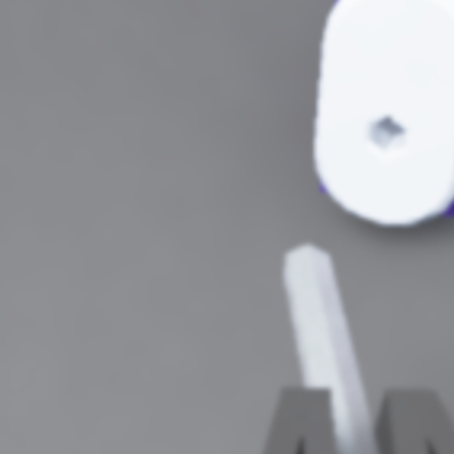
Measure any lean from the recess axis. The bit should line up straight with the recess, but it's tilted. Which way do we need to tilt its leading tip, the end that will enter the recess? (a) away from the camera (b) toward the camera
b
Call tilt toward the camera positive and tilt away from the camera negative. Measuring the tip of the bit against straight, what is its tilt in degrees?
-10°
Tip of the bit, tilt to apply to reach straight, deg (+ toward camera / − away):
10°
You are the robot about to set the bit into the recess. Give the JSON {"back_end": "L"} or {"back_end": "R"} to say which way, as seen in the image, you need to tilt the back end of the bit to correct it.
{"back_end": "L"}
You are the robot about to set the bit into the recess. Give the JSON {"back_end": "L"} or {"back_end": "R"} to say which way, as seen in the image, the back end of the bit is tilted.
{"back_end": "R"}
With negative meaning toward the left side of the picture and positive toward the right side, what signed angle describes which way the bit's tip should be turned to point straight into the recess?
+18°
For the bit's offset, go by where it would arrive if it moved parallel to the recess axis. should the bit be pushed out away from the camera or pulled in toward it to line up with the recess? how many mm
pushed out away from the camera, 5 mm
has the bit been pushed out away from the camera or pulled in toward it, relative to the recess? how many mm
pulled in toward the camera, 5 mm
